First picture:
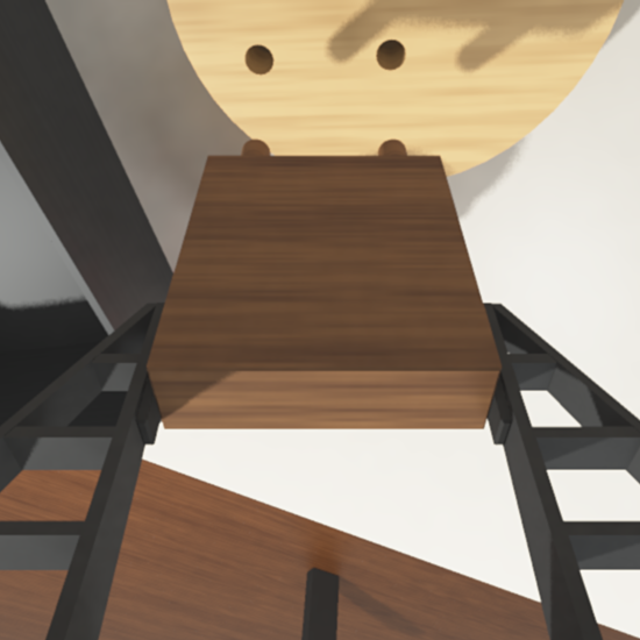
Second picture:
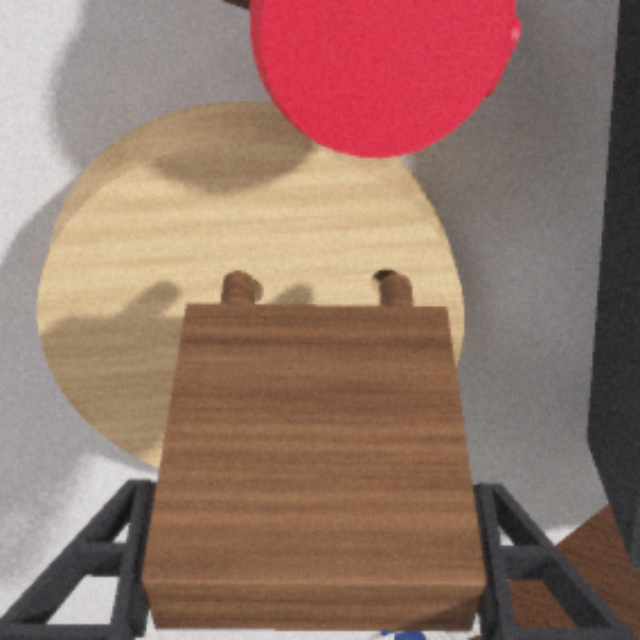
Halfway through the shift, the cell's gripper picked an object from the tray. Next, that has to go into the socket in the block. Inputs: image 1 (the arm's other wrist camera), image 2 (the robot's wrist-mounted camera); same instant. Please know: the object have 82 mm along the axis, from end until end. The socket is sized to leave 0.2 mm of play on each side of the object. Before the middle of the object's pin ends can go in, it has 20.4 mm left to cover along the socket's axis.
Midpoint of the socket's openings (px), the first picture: (324, 57)
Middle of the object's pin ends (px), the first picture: (324, 151)
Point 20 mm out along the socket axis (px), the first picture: (319, 90)
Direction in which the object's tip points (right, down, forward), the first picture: [0.00, -0.69, 0.72]
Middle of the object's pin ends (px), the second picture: (317, 284)
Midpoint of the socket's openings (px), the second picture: (317, 286)
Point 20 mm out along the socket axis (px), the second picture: (321, 338)
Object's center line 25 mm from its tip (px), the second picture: (316, 361)
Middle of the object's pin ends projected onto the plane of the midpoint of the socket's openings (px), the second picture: (312, 231)
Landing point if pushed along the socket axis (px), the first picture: (328, 115)

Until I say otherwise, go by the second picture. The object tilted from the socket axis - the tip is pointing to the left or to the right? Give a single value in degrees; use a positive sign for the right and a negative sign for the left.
3

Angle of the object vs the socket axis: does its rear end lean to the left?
Yes

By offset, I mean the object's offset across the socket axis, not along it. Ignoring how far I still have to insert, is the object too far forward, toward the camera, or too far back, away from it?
It's too far forward.

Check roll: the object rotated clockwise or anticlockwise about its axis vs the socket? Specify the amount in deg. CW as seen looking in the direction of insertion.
3 degrees clockwise

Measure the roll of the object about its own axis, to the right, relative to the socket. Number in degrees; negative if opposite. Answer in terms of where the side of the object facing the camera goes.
3

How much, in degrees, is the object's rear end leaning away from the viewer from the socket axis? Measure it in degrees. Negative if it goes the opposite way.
1

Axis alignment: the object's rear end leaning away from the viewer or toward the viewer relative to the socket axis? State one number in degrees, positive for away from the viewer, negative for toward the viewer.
1

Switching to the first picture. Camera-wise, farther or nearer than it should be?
Farther

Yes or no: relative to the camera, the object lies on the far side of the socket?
Yes

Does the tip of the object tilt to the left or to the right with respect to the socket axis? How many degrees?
3 degrees left

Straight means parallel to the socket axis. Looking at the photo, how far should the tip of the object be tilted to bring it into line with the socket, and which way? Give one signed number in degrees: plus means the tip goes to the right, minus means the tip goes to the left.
3°
